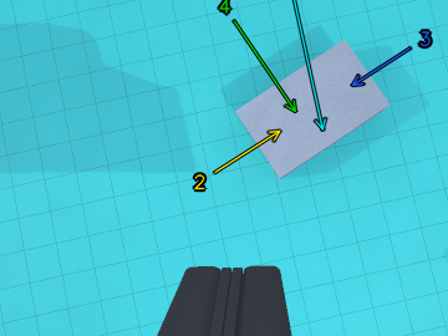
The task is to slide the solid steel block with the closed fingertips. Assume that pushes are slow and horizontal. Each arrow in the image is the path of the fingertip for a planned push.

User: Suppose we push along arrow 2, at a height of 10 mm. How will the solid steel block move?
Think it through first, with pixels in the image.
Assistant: The push goes from [214, 172] to [279, 131].
In the image, it goes mostly right.
The center of mass is at [311, 112].
The push's line passes through the center of mass.
Pushing right, through the center of mass, slides it with almost no turn.
Answer: It slides along with almost no turn.
